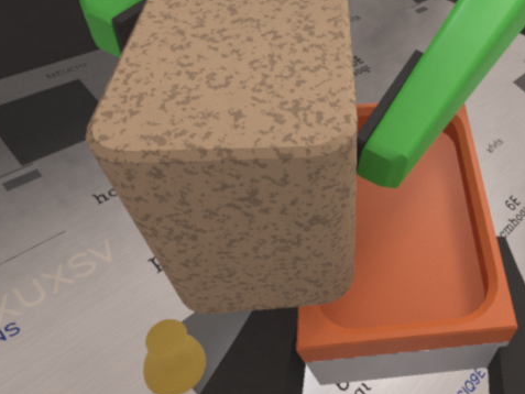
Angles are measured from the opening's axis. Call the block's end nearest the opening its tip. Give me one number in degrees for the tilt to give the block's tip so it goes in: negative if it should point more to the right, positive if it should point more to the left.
-6°

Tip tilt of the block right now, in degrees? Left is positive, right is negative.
+6°

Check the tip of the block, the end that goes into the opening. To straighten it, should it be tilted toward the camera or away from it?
Away from it

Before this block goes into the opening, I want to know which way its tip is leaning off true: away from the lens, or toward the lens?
Toward the lens

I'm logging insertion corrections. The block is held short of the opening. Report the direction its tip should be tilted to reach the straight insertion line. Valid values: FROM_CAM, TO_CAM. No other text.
FROM_CAM

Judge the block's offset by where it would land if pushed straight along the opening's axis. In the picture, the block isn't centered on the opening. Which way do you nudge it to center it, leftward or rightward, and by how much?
Rightward, 23.8 mm

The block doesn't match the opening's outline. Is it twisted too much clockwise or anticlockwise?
anticlockwise

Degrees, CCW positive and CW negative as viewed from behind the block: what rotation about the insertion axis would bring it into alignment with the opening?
-2°

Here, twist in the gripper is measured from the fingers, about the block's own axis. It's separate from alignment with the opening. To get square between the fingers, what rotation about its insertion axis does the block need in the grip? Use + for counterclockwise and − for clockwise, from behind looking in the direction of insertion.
-29°

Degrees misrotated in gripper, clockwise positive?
-29°

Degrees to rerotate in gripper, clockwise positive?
+29°
